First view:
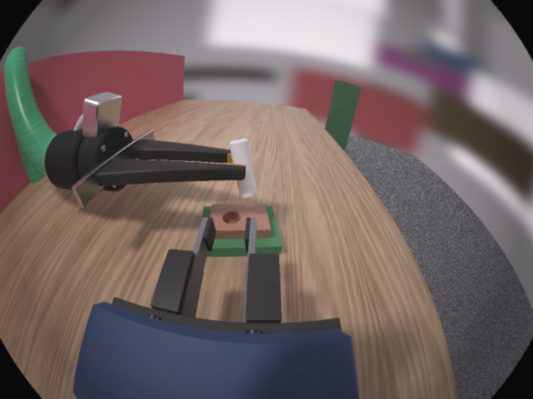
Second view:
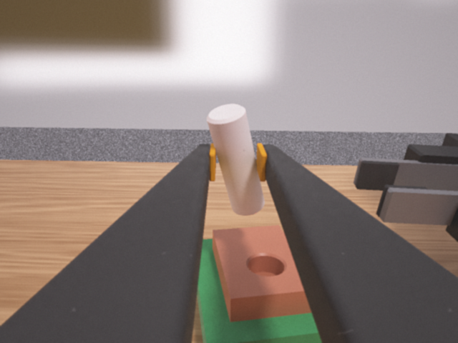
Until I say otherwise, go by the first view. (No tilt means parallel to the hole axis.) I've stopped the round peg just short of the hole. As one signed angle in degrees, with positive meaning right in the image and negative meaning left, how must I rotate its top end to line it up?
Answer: 13.1°

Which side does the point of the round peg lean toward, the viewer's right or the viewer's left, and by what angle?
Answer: The viewer's right, 13.1°

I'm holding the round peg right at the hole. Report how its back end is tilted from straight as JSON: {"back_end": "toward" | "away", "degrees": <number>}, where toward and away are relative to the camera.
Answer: {"back_end": "away", "degrees": 15.2}

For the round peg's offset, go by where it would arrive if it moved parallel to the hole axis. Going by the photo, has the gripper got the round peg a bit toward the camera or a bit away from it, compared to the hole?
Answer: A bit away from the camera, 5.6 mm.

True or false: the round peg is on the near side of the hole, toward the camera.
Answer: False

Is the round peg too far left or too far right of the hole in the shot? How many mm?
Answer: Right, 13.7 mm

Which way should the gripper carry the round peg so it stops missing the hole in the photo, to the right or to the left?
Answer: It should carry it to the left.

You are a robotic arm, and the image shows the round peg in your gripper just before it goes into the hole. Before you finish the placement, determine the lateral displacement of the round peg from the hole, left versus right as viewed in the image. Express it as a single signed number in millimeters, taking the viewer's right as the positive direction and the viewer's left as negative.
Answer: +13.7 mm
